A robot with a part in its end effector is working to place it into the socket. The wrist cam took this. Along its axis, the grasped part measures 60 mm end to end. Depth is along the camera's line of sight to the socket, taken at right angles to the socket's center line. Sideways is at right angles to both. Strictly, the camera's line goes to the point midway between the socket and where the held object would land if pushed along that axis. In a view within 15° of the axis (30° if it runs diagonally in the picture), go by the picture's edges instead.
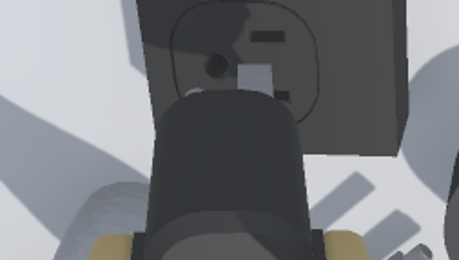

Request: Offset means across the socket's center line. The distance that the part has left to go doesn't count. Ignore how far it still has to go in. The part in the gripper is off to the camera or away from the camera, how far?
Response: Away from the camera, 0.9 mm.
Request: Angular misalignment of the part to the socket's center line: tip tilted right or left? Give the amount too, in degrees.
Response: left, 14°
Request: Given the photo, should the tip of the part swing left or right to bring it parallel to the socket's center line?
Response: right
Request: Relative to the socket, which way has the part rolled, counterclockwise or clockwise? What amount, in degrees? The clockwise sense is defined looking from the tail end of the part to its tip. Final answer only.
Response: clockwise, 5°
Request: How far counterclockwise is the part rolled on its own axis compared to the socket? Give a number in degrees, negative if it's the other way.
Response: -5
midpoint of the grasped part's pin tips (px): (227, 97)
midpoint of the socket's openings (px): (243, 66)
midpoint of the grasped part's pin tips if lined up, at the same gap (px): (228, 93)
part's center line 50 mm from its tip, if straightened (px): (147, 234)
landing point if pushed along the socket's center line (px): (243, 71)
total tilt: 15°
